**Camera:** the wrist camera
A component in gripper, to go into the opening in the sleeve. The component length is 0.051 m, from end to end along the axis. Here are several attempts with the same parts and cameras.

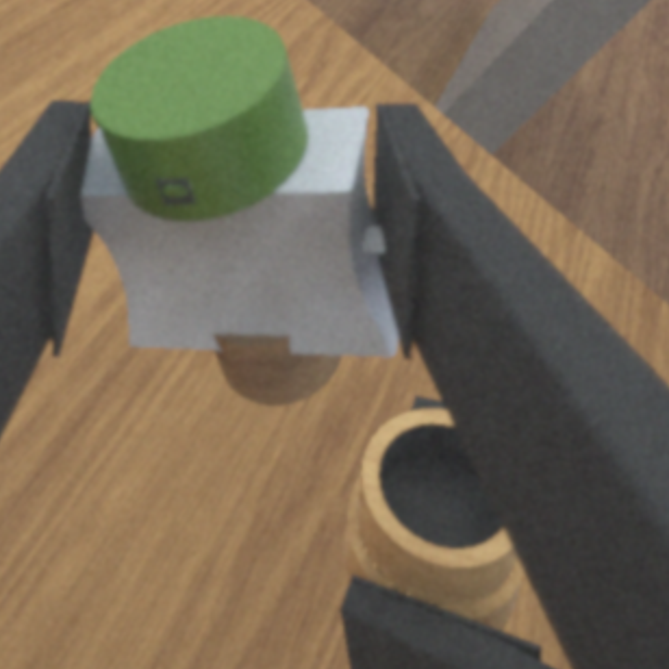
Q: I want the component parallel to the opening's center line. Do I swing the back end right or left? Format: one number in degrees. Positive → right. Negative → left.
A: 15

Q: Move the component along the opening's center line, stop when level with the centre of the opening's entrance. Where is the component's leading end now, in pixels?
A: (277, 472)

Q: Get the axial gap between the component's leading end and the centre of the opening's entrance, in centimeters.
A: 2.88 cm

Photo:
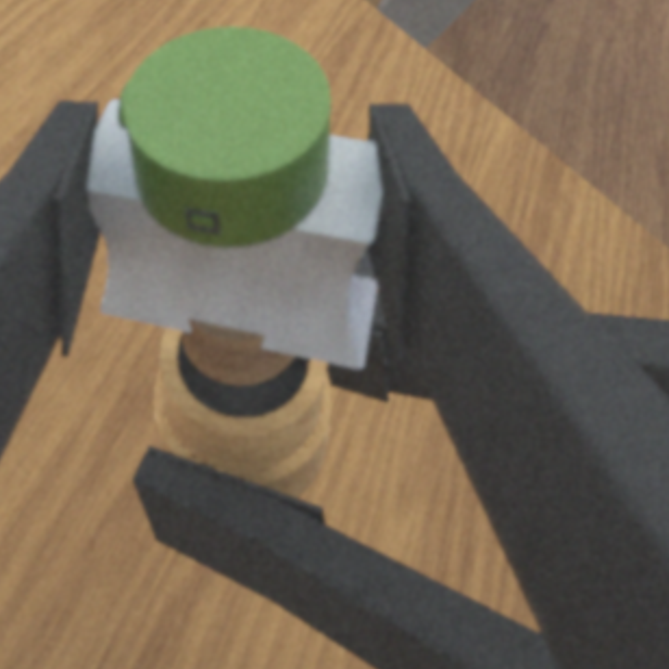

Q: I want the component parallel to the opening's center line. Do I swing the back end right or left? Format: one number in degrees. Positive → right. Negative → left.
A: 3

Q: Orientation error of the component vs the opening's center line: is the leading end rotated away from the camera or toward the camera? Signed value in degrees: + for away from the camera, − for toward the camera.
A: 2

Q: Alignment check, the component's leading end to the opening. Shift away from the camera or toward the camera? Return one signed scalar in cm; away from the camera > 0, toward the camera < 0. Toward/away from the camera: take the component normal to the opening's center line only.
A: 0.08

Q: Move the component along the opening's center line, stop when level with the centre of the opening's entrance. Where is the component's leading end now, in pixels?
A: (241, 358)

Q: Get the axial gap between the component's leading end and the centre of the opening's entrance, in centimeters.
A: 0.78 cm

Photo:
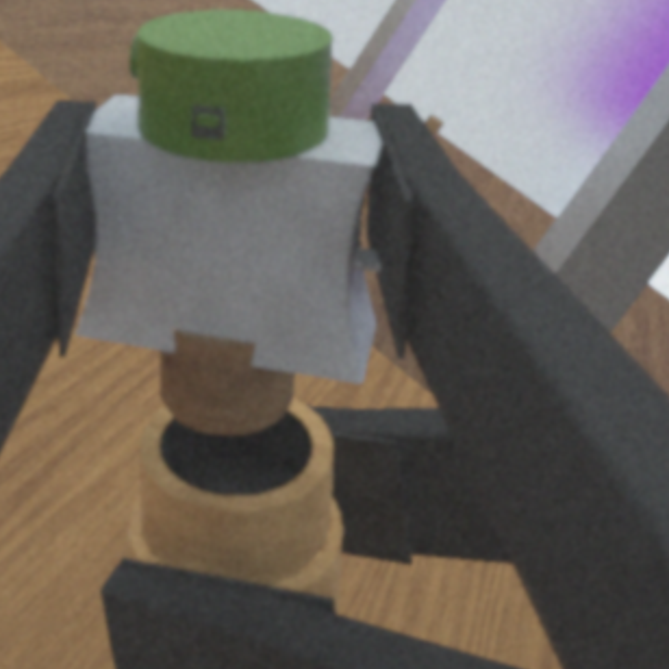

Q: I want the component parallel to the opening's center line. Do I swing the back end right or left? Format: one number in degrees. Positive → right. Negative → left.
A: -1

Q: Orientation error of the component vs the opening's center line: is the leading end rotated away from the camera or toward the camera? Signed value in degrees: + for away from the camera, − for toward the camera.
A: 0

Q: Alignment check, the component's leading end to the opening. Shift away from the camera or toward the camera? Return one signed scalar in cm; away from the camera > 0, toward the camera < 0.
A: -0.19

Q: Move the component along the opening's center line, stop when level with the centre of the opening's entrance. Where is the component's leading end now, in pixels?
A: (226, 433)

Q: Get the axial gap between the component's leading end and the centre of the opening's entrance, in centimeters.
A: 0.60 cm

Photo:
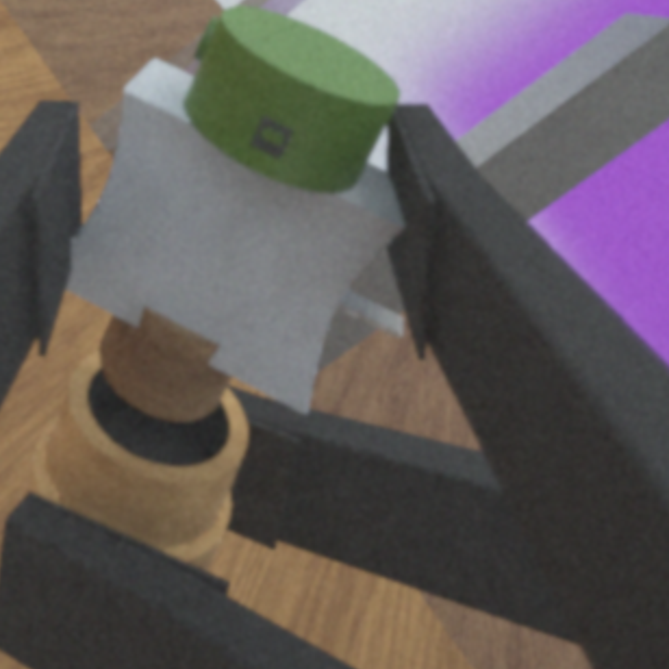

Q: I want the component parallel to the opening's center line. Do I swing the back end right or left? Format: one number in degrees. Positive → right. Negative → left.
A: -5

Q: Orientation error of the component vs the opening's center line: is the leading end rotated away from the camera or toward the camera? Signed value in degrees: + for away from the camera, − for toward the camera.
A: -1

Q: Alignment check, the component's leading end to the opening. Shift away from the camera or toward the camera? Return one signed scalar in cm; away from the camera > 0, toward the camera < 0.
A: 0.04

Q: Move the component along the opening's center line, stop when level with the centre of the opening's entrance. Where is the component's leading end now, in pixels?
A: (147, 405)

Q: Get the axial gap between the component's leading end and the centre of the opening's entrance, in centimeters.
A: 0.56 cm

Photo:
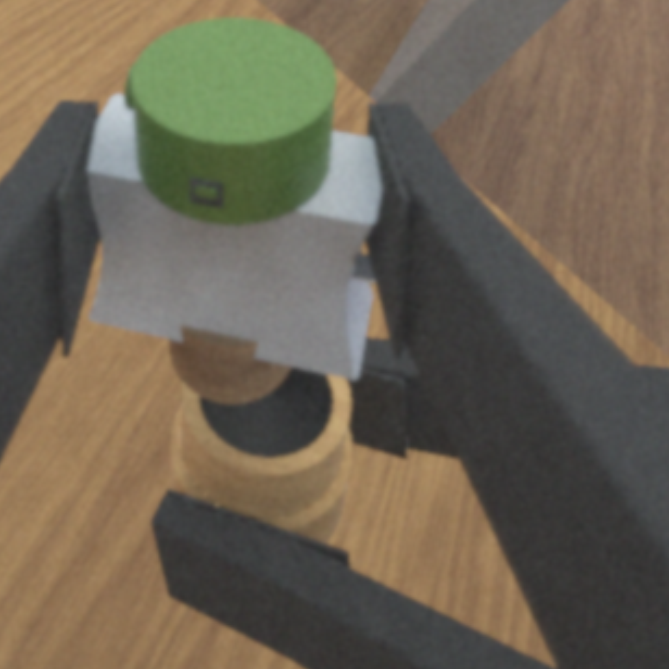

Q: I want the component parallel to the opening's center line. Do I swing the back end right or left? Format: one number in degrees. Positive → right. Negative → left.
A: 2

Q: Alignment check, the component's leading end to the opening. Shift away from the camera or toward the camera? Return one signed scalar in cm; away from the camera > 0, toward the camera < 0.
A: 0.18

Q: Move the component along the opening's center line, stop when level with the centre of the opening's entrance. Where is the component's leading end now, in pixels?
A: (228, 400)

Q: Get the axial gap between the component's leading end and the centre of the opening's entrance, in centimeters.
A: 1.16 cm

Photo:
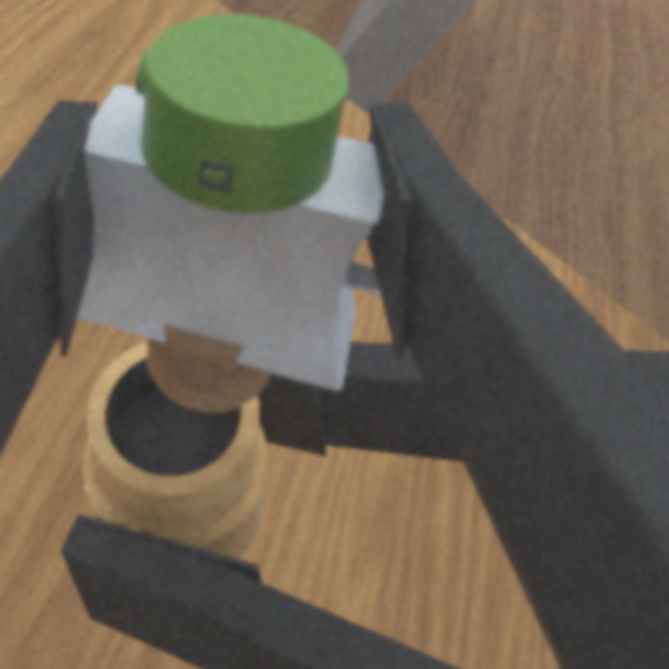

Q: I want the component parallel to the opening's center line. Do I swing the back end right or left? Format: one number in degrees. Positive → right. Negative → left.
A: -6

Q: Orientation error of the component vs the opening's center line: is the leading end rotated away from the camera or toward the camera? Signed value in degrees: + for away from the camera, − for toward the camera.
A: -6

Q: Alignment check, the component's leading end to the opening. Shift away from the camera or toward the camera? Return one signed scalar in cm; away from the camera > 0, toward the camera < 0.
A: 0.09

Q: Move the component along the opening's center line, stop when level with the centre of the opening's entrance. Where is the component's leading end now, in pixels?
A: (209, 413)

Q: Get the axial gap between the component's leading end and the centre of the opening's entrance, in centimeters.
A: 1.29 cm

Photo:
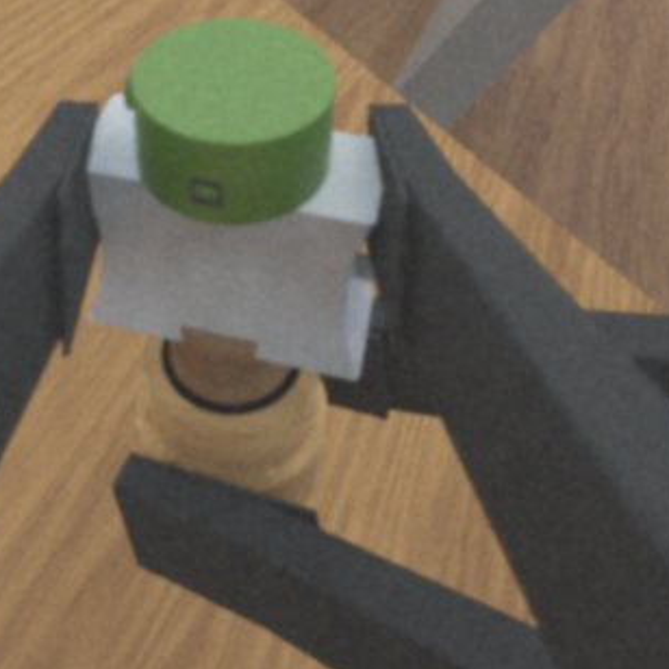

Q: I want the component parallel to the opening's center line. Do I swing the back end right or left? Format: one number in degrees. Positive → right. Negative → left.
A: 0

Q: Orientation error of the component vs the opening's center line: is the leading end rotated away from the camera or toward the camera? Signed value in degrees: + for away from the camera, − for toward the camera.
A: 0

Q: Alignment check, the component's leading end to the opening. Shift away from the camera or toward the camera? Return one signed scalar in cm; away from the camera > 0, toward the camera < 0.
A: 0.00

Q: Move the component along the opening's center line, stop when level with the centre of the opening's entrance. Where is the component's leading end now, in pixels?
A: (232, 351)

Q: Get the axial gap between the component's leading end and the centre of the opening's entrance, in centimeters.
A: 0.02 cm
